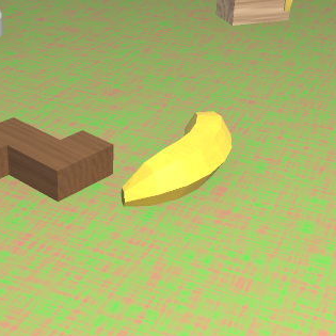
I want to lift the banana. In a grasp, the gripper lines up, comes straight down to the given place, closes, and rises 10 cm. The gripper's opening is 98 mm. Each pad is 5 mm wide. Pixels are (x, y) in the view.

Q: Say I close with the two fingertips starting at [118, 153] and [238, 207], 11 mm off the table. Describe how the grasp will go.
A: It's held firmly, and lifts cleanly.
